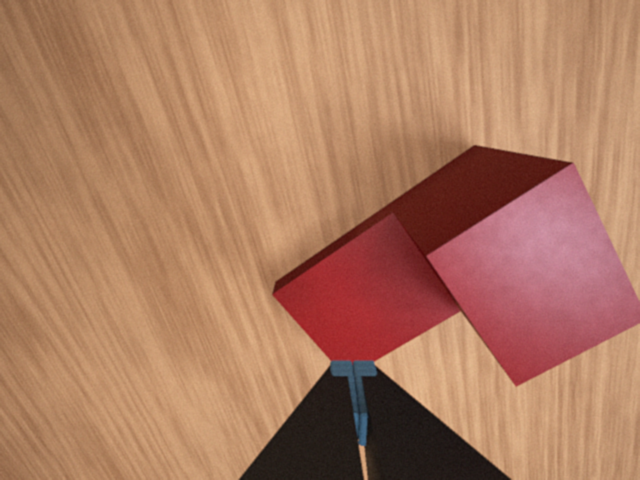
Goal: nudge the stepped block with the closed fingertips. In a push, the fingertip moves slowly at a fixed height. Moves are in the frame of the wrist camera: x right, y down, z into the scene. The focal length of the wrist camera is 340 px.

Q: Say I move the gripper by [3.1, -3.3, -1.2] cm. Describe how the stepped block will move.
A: It slides, and turns clockwise by about 15° (seen from above).

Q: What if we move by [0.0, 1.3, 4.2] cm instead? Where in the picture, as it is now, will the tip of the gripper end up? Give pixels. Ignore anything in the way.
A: [342, 365]

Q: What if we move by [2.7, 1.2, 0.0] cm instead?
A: [438, 412]

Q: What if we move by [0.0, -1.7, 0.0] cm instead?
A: [351, 320]

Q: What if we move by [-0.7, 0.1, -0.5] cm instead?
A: [331, 383]

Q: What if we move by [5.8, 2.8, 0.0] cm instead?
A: [535, 463]

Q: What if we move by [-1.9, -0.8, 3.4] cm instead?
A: [298, 323]

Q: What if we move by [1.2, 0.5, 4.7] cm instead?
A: [367, 343]
